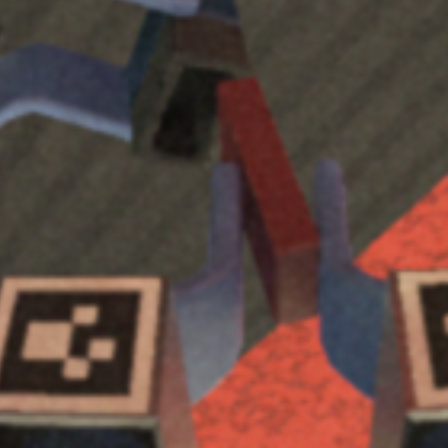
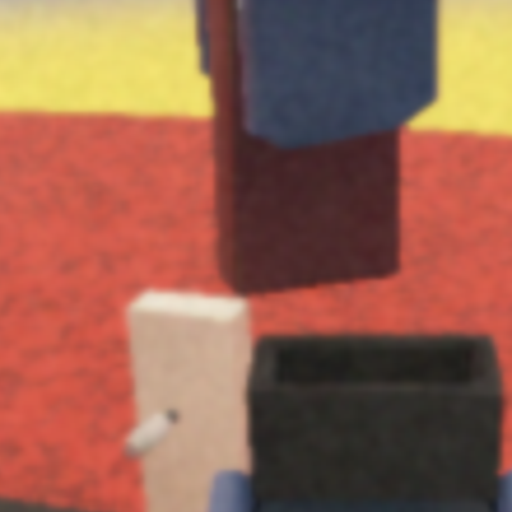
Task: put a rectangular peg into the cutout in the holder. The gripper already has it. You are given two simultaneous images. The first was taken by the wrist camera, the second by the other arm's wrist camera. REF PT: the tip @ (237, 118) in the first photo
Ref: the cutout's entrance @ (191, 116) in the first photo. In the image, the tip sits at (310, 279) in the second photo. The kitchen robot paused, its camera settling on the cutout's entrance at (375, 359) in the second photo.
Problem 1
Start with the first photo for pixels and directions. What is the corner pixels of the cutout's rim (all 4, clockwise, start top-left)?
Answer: (184, 65), (236, 76), (196, 162), (148, 153)

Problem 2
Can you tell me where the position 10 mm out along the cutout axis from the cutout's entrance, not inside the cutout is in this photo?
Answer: (198, 163)

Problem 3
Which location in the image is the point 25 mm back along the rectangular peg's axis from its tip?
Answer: (287, 257)

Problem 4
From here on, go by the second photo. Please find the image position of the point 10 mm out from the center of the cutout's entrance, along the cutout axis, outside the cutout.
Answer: (374, 246)

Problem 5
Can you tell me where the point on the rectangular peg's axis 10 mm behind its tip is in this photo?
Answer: (307, 163)

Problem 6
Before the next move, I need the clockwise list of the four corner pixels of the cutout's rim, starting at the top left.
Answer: (276, 340), (473, 339), (480, 380), (270, 381)

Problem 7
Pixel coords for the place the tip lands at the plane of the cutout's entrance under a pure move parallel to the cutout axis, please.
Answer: (311, 337)

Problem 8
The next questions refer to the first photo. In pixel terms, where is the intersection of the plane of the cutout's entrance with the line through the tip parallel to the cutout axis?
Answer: (232, 93)

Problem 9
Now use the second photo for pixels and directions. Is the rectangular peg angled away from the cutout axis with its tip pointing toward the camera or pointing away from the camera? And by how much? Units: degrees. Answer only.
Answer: toward, 5.9°

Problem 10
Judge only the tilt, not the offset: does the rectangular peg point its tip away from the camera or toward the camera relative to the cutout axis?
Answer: toward

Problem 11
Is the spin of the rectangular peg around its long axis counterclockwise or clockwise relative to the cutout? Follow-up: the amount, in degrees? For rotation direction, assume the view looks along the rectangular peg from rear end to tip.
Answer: counterclockwise, 23.4°

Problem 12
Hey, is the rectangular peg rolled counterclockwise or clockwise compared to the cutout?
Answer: counterclockwise

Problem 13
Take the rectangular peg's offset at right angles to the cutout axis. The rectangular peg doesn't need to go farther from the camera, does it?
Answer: No, it doesn't.

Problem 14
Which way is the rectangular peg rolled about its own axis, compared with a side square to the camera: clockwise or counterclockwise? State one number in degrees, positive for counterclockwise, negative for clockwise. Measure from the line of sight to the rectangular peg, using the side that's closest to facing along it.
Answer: 20.4
